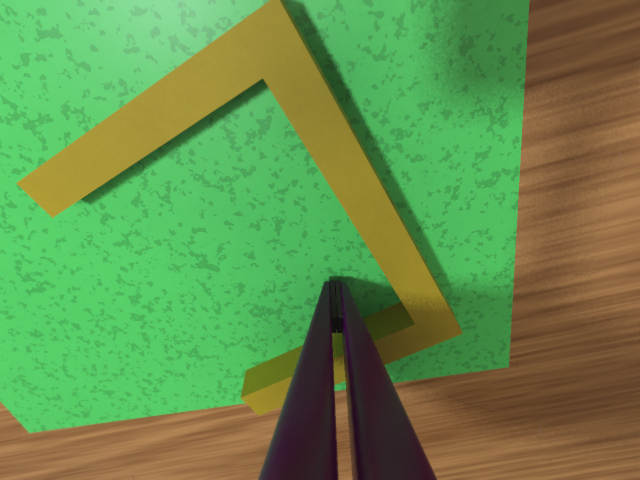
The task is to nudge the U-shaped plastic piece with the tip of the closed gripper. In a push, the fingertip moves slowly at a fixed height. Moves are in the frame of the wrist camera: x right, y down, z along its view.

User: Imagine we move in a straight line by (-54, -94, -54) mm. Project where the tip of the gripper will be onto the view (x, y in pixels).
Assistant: (172, 16)

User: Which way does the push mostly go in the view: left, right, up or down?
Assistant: up

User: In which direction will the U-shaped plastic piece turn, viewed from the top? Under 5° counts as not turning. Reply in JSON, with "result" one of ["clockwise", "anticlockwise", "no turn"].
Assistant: {"result": "no turn"}

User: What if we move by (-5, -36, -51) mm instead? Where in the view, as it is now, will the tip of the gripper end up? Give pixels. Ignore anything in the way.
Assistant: (326, 199)

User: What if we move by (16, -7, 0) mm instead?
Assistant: (370, 272)

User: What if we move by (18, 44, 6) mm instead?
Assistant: (371, 379)
